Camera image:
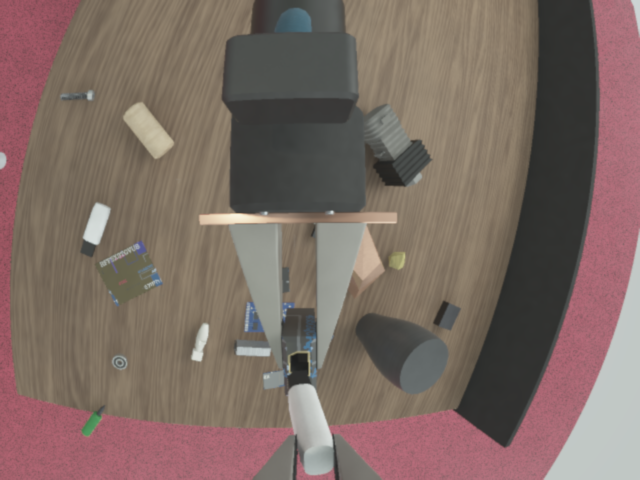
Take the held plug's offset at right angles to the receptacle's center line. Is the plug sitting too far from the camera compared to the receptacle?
Yes
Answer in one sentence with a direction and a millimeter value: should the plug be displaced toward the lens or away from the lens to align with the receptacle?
It should be displaced 2 mm toward the lens.
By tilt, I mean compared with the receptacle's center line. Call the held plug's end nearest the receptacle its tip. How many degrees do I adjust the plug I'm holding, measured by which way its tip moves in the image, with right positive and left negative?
9.8°
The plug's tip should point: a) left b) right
b
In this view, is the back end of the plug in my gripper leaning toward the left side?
No
